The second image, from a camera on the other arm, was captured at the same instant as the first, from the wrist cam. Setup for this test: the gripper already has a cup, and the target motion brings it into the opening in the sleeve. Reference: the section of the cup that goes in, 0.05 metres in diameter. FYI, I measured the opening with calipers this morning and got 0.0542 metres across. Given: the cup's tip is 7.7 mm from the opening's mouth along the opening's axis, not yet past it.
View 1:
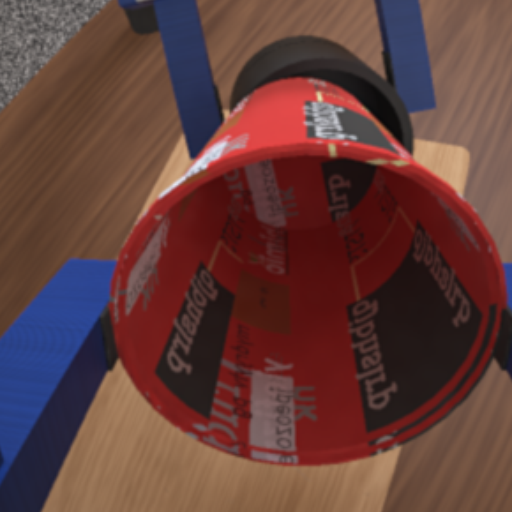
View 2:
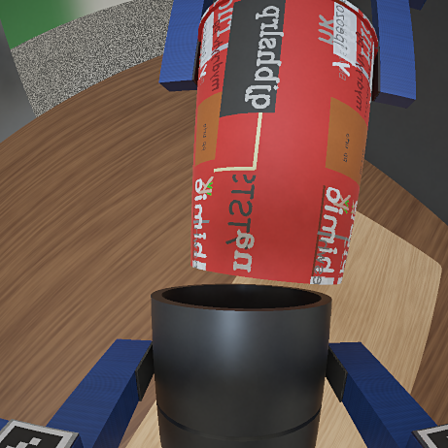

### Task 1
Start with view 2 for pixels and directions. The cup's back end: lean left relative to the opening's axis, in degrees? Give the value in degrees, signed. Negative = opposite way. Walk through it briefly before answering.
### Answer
Leading end at [266, 272]
50 mm back along its center line: [281, 128]
If it were straight, that would be at [268, 128]
The difference has a component of 12.5 px right
At about 2.92 px/mm, that's 12.5 / 2.92 = 4.3 mm
Its back end leans asin(4.3 / 50) = 5° that way, so its leading end points left
Answer: -5

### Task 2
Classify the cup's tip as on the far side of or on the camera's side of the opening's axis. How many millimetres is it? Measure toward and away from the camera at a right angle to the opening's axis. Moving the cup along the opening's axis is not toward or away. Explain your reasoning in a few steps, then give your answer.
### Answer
View 2: leading end at [266, 272], opening at [241, 293]
View 1: leading end at [299, 158], opening at [322, 151]
Let g be the gap along the axis, d the offset away from view 2's camera, and s the offset to the right in view 2
s ≈ 8.1 mm
In view 2 it looks 7.3 mm out along the axis: 0.99 g + 0.14 d - 0.01 s = 7.3
In view 1 it looks -1.1 mm out along the axis: 0.35 g + 0.89 d - 0.28 s = -1.1
Solving: g = 7.7 mm, d = -1.7 mm
Answer: 1.7 mm to the camera's side
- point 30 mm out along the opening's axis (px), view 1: [338, 187]
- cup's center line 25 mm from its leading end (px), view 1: [301, 189]
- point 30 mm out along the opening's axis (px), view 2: [243, 205]
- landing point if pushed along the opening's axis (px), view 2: [265, 295]
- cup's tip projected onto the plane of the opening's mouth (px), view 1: [297, 150]

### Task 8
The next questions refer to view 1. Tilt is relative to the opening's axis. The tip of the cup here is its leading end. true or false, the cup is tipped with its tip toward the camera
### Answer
false
